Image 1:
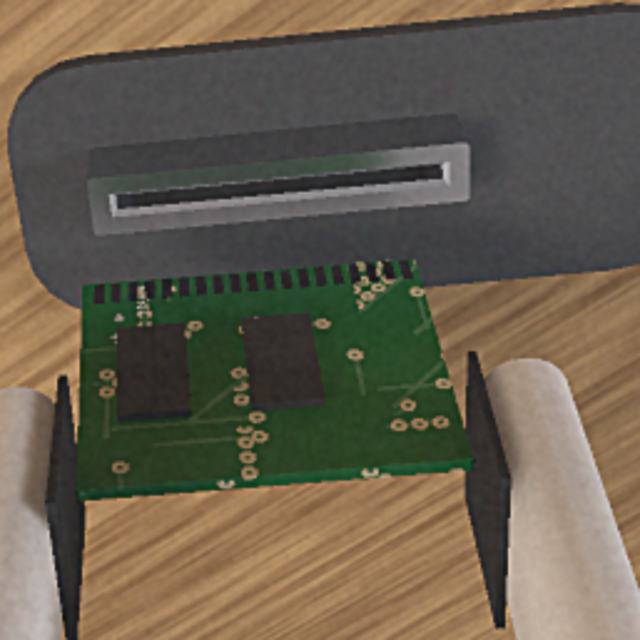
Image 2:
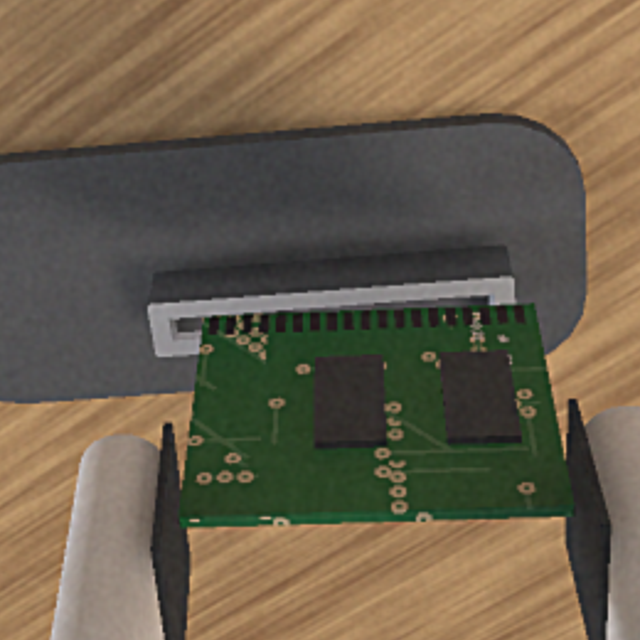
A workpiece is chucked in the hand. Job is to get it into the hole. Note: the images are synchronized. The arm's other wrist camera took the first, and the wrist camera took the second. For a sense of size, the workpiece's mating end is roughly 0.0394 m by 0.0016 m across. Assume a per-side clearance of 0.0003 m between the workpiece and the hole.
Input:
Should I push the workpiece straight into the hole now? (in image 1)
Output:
No. Shift the workpiece 5 mm right and 6 mm towards the camera. Then push it straight in.

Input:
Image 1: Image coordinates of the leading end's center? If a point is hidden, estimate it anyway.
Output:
(248, 276)

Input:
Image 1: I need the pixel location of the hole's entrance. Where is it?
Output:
(279, 189)

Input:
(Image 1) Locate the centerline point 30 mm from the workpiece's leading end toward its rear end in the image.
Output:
(271, 456)

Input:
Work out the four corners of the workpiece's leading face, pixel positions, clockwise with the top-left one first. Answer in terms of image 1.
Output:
(83, 283), (413, 257), (413, 268), (84, 294)

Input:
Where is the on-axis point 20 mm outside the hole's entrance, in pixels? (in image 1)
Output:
(293, 291)

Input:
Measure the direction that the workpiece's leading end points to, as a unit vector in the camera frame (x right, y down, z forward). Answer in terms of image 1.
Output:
[-0.03, -0.46, 0.89]

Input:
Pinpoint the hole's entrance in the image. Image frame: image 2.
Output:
(332, 317)

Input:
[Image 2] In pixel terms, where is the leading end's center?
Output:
(368, 314)

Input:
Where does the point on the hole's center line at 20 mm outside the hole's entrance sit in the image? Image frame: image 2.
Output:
(335, 423)

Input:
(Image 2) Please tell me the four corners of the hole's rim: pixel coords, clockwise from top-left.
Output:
(174, 322), (489, 298), (490, 312), (176, 336)

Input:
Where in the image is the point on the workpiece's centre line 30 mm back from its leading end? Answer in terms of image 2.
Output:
(374, 492)

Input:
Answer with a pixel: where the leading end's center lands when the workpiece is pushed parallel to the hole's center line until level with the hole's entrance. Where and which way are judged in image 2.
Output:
(365, 274)

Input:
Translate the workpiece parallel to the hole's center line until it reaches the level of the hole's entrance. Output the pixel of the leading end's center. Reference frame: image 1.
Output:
(244, 235)

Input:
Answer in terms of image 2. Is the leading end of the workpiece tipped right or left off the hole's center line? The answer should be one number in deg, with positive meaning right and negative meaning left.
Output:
1

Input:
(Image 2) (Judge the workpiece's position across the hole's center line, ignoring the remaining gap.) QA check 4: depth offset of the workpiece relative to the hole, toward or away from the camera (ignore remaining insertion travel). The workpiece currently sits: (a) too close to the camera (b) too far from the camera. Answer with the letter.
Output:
a

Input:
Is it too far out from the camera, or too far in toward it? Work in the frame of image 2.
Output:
Too far in toward the camera, 6 mm.
